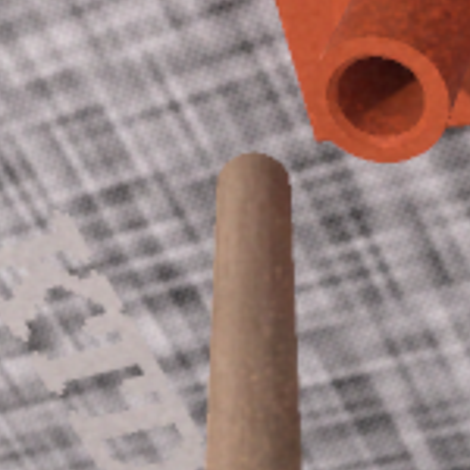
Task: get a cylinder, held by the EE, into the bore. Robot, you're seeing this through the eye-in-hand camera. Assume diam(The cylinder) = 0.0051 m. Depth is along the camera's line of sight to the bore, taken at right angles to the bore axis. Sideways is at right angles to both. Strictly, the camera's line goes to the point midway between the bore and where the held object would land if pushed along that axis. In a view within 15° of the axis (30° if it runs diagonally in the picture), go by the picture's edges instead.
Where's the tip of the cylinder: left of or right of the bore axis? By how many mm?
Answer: left, 5.2 mm

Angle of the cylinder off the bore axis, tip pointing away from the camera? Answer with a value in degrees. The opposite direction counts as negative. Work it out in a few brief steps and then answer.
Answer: Tip at (253, 185)
30 mm back along its center line: (253, 437)
If it were straight, that would be at (106, 467)
The difference has a component of 73.9 px closer to the camera
At about 12.88 px/mm, that's 73.9 / 12.88 = 5.7 mm
Its tail end leans asin(5.7 / 30) = 11° that way, so its tip points farther from the camera
Answer: 11

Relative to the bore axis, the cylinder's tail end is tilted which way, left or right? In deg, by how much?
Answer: right, 13°

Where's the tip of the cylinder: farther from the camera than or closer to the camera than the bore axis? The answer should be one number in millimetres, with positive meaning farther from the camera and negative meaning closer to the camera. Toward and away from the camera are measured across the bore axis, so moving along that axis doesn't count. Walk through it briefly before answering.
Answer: Tip at (253, 185), bore at (378, 101)
Gap along the axis ≈ 3.5 mm
Pushed straight in, it lands at (267, 159)
Its miss has a component of 101.4 px farther from the camera
Scale that way ≈ 12.09 px/mm
Offset = 101.4 / 12.09 = 8.4 mm
Answer: 8.4

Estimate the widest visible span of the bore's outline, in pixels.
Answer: 91 px

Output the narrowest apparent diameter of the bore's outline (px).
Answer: 78 px

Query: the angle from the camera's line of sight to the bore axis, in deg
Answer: 32°

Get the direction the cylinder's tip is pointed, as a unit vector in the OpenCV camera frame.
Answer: [0.00, -0.51, 0.86]

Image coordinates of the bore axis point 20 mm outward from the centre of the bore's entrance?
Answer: (305, 266)

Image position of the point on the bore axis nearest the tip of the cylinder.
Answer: (367, 126)
